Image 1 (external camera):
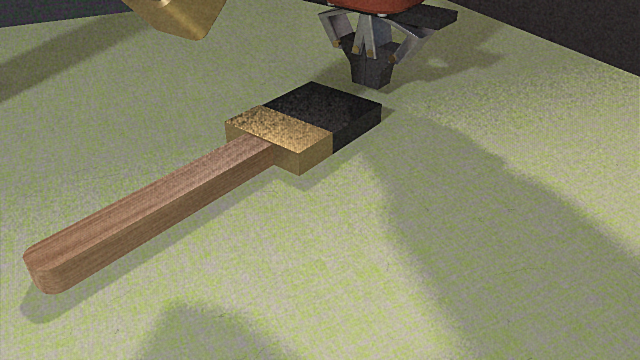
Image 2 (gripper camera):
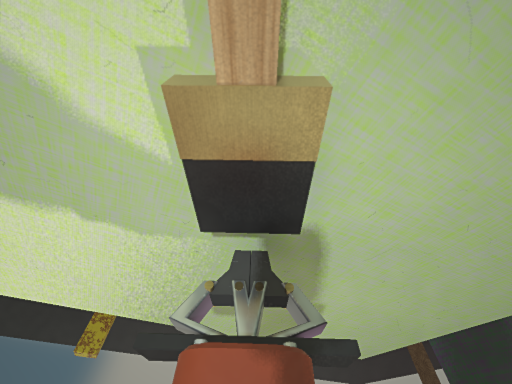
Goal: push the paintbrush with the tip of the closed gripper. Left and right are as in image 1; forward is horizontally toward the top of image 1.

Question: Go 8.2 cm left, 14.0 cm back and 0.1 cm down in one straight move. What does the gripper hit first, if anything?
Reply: The paintbrush
